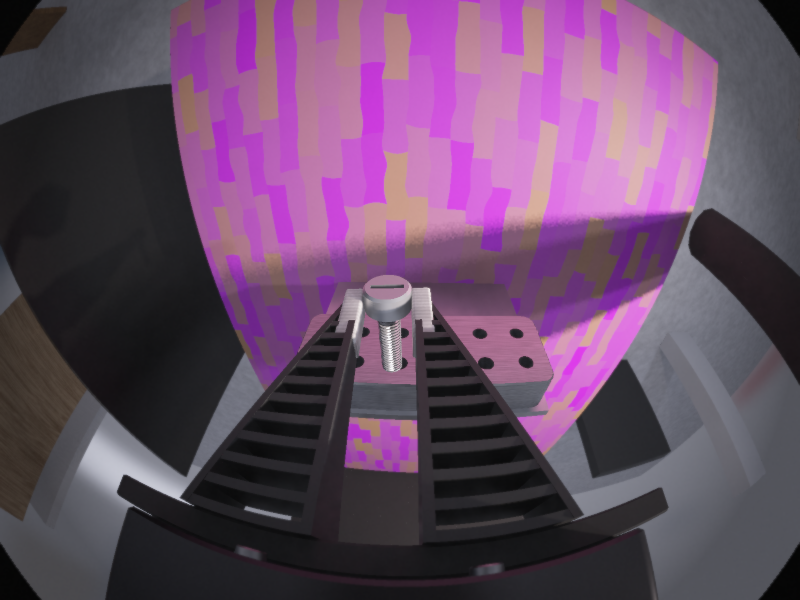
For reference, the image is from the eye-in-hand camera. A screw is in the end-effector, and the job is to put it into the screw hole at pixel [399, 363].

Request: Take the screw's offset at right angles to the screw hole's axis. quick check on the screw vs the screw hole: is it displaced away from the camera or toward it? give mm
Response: toward the camera, 27.8 mm

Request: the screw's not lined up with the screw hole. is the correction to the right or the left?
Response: to the right
